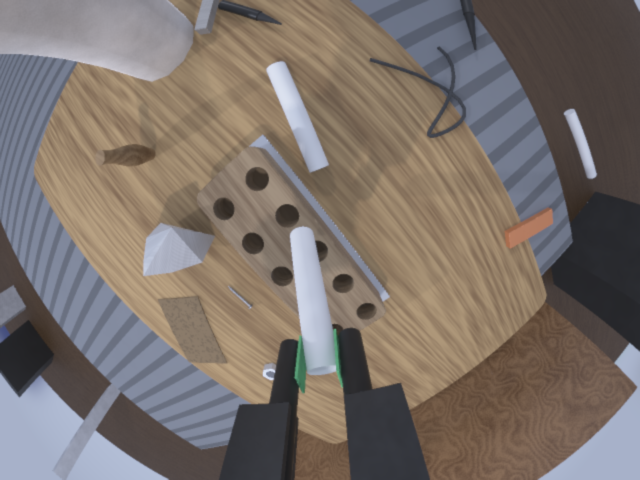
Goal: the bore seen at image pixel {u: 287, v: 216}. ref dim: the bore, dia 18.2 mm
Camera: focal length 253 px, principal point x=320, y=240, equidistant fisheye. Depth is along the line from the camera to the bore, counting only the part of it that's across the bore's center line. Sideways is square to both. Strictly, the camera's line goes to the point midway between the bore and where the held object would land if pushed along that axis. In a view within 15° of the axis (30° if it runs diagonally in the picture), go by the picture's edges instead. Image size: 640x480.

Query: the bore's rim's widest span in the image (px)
24
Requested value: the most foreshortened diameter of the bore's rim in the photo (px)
23
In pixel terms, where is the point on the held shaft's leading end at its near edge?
x=306, y=227
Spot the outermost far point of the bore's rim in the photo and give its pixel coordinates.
x=283, y=226
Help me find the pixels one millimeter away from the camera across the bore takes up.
1.3
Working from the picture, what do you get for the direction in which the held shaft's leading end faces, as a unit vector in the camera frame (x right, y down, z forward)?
[-0.16, -0.71, 0.69]
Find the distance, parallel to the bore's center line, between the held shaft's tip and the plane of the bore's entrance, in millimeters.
Unclear from nearly end-on: probably 1 to 21 mm. A side view would settle it.
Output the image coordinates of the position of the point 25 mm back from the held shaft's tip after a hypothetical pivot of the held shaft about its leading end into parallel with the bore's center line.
x=299, y=247
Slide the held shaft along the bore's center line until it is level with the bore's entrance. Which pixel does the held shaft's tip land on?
x=302, y=231
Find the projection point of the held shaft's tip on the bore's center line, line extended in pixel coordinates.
x=285, y=219
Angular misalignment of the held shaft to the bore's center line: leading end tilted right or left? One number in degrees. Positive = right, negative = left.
-18.3
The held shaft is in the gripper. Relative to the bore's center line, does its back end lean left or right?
right
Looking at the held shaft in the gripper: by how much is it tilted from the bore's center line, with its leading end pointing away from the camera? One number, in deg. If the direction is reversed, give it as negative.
-22.9
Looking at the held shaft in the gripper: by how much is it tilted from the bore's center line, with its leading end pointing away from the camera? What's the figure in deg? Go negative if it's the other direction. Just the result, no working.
-22.9
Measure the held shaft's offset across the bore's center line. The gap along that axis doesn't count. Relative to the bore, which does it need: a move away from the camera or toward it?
toward
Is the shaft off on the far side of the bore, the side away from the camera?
Yes
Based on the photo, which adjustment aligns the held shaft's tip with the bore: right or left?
left
